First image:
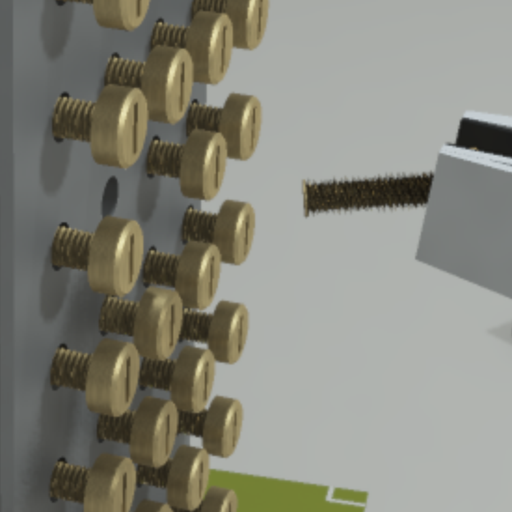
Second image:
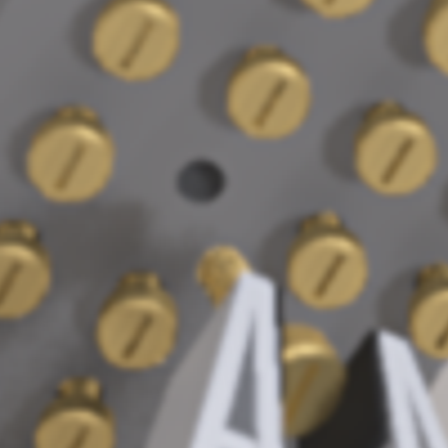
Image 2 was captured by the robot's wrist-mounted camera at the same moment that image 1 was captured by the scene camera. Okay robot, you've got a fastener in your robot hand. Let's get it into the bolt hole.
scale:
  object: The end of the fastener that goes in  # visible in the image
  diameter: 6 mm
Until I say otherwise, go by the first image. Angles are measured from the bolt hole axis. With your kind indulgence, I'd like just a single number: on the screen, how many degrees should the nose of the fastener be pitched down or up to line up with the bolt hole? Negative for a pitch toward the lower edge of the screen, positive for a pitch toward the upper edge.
+14°
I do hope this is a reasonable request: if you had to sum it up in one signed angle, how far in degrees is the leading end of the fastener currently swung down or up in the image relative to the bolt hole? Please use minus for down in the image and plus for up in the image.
-14°
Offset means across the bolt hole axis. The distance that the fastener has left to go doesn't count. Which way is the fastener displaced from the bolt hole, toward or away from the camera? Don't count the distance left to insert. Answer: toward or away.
toward
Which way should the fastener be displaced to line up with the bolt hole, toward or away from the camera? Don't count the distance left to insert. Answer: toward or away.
away
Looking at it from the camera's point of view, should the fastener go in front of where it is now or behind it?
behind
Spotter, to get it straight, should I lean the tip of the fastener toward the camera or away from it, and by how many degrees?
Away from the camera, 12°
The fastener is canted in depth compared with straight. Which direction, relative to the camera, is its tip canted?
Toward the camera
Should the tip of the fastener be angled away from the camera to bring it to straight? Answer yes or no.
yes
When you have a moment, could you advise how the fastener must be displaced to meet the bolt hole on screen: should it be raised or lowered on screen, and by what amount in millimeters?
Lowered, 5 mm
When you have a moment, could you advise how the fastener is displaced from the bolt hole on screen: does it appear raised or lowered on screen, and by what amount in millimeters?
Raised, 5 mm
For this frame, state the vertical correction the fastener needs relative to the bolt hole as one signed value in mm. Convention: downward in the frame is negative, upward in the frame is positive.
-5 mm
